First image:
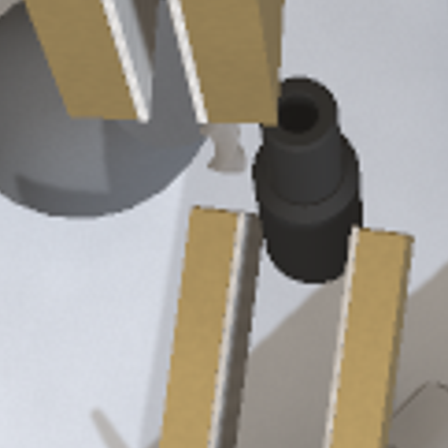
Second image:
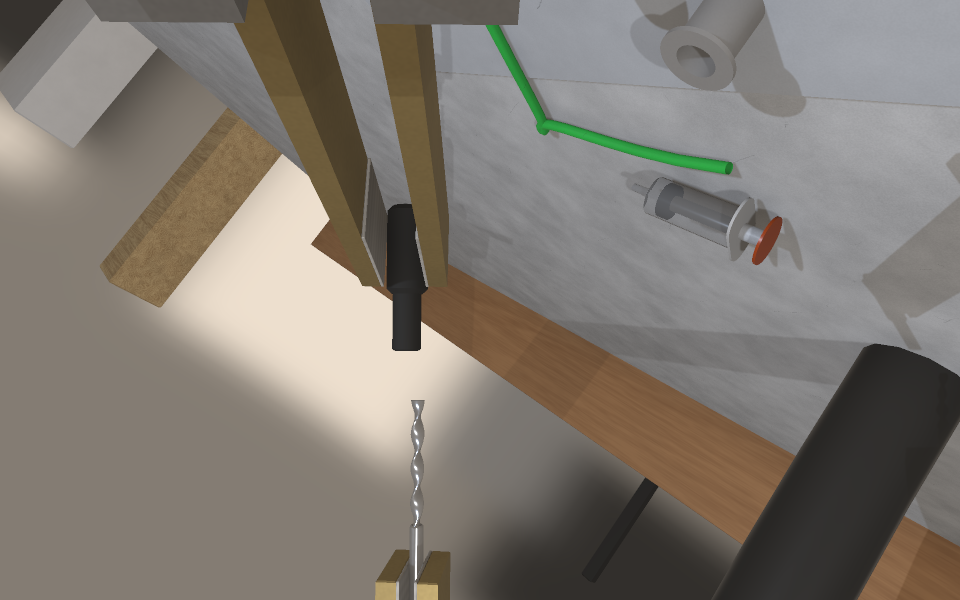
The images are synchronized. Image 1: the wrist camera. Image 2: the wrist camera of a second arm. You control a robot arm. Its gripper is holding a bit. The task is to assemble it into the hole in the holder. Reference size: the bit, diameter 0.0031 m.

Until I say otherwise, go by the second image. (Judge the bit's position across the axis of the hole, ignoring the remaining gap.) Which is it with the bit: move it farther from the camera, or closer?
Move it farther from the camera, 9.6 mm.
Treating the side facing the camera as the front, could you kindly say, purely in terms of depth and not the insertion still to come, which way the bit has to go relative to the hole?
Toward the back
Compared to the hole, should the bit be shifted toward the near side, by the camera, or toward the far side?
Toward the far side, 9.6 mm.
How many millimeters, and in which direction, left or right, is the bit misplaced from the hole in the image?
2.8 mm, right
